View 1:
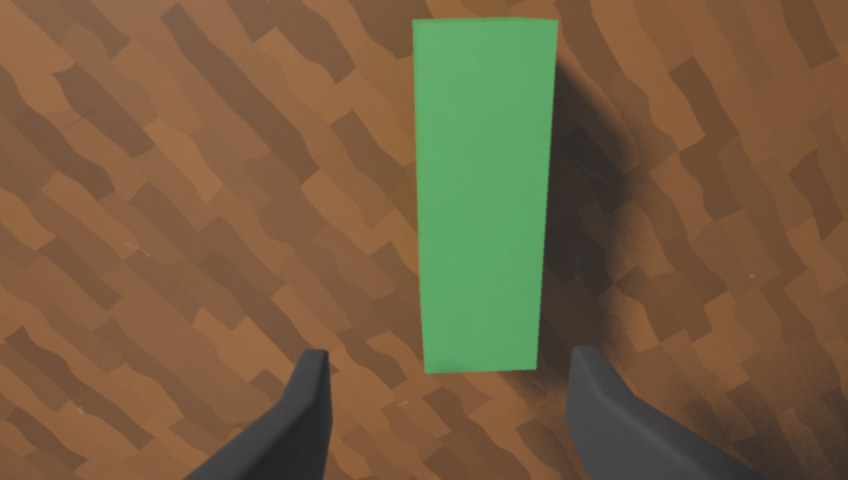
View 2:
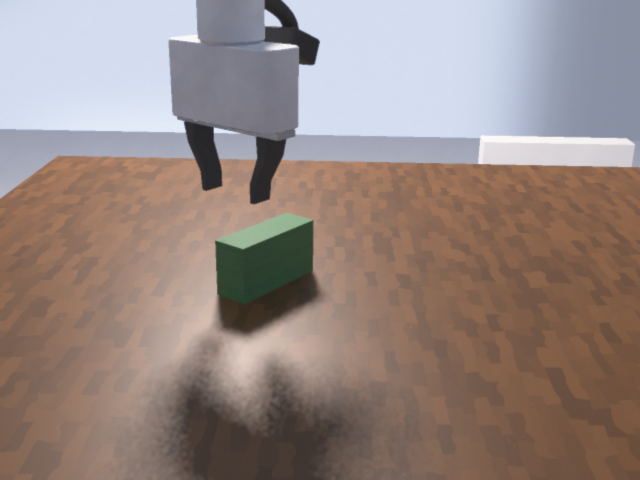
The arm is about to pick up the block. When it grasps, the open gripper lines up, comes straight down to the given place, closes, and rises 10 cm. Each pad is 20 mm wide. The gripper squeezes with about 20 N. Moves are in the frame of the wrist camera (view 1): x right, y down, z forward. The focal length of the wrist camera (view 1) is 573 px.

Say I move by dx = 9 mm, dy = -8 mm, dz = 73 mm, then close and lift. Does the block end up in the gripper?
Yes

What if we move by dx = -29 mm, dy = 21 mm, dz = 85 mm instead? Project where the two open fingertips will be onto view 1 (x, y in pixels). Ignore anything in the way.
[289, 386] and [431, 384]
